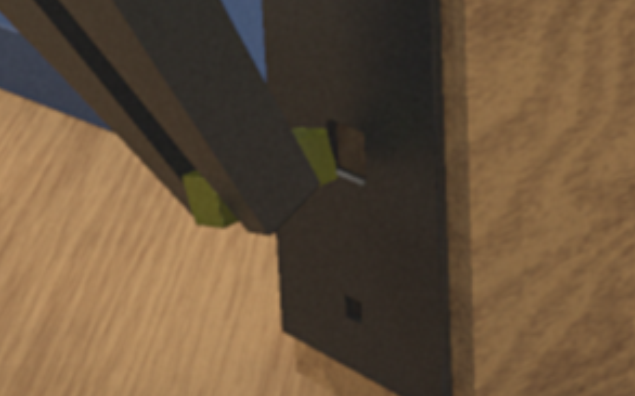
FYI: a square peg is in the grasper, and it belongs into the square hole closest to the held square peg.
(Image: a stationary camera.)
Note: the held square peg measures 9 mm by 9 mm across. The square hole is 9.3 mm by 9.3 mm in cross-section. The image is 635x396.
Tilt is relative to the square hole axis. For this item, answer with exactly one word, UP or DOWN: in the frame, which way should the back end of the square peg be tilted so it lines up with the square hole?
UP

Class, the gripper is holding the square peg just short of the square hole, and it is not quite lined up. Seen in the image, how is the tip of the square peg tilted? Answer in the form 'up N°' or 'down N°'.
up 3°

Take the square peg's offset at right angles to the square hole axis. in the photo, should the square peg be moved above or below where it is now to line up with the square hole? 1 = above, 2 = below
2

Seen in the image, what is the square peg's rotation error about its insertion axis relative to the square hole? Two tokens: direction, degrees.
anticlockwise 14
